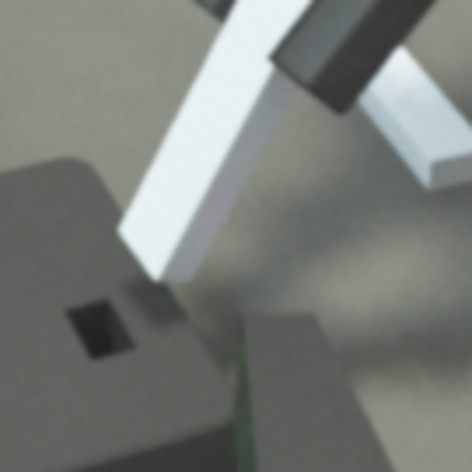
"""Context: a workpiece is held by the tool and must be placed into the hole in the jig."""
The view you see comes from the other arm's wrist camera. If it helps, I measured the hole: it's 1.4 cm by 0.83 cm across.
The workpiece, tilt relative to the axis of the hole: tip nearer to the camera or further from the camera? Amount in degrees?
nearer, 6°

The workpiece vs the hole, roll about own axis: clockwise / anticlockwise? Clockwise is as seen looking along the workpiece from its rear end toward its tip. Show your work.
Across its tip, its midline runs from [136, 229] to [174, 280]
Matched to the hole, that would run from [140, 230] to [169, 280]
So it's rolled about 8° anticlockwise
=> anticlockwise

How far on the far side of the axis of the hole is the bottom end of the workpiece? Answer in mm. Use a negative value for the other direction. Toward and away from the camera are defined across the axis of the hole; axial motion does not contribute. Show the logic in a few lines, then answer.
Tip at [154, 254], hole at [100, 327]
Gap along the axis ≈ 11.7 mm
Pushed straight in, it lands at [155, 306]
Its miss has a component of 20.1 px further from the camera
Scale that way ≈ 3.88 px/mm
Offset = 20.1 / 3.88 = 5.2 mm
=> 5.2
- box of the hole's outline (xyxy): [64, 296, 138, 359]
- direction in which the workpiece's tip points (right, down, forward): [-0.39, 0.79, 0.47]
